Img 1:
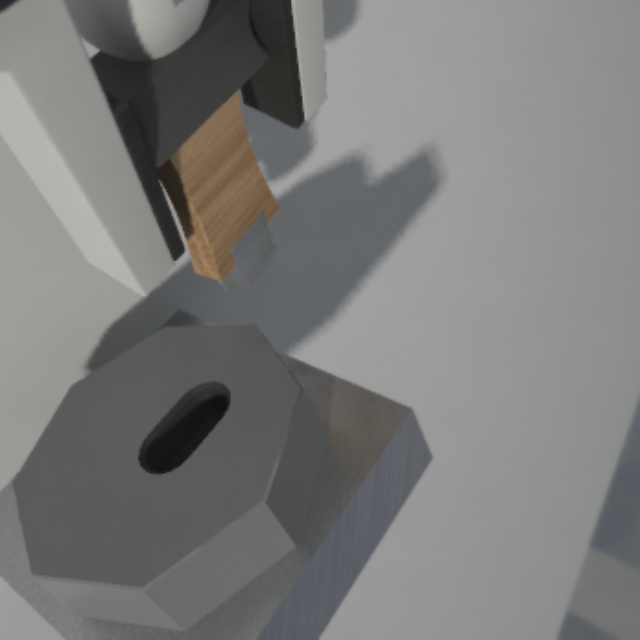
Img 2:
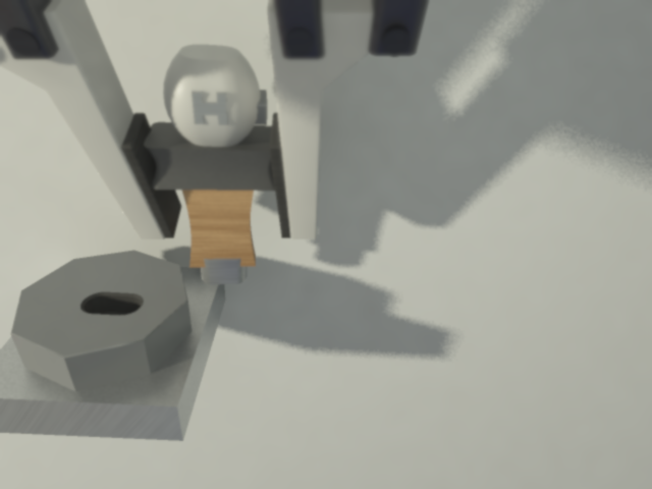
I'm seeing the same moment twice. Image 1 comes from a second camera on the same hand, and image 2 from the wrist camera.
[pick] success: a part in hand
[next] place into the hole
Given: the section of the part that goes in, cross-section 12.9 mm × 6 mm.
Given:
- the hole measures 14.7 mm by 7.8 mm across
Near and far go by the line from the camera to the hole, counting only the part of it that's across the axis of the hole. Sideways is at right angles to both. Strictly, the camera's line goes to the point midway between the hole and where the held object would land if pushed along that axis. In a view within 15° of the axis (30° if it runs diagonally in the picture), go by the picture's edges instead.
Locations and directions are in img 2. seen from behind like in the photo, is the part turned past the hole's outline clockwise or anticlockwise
anticlockwise
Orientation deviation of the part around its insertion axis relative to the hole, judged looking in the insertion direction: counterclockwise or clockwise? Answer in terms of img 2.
counterclockwise
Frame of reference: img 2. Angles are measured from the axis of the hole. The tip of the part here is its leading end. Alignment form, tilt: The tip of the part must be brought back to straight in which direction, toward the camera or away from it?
The tip must be brought back 6.5° toward the camera.
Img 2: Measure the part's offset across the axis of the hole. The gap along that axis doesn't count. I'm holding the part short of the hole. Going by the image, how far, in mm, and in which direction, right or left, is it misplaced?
30.2 mm, right
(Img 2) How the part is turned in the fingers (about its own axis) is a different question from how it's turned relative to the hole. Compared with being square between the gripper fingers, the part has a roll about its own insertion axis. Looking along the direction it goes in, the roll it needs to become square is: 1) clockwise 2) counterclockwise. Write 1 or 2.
1
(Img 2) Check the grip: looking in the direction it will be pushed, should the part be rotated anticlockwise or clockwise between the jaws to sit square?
It should be rotated clockwise between the jaws.
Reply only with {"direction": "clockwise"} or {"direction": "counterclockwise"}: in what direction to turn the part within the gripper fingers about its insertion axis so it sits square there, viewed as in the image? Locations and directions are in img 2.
{"direction": "clockwise"}
